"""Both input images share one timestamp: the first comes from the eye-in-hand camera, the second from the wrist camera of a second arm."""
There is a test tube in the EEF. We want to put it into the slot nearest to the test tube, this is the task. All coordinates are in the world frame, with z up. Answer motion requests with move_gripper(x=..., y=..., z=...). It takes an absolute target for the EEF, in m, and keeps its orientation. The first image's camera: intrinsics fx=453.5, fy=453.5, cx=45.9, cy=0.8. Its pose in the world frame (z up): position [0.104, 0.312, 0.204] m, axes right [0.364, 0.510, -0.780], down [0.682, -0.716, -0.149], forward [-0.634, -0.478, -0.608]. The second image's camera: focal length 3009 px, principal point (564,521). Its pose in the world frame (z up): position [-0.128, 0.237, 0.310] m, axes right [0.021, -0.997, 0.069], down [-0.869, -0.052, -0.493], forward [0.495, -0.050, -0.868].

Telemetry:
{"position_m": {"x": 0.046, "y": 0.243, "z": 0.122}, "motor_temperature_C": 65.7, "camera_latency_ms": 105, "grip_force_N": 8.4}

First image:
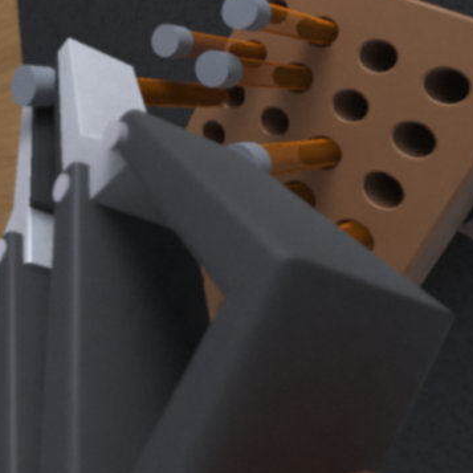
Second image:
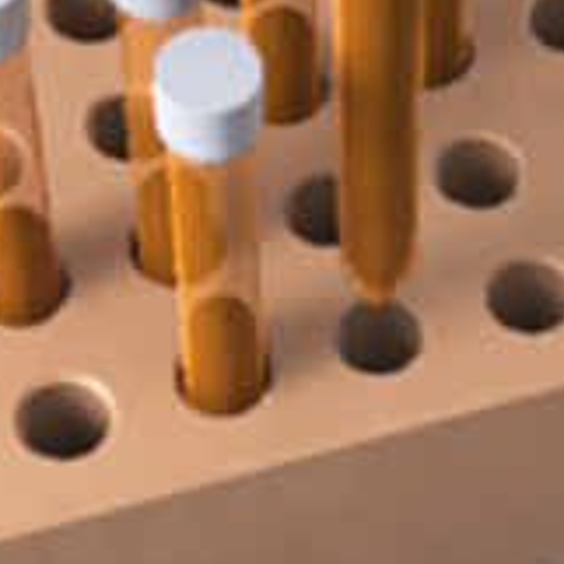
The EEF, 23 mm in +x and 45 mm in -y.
move_gripper(x=0.069, y=0.198, z=0.122)
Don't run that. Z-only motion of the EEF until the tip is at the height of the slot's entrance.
move_gripper(x=0.046, y=0.243, z=0.117)
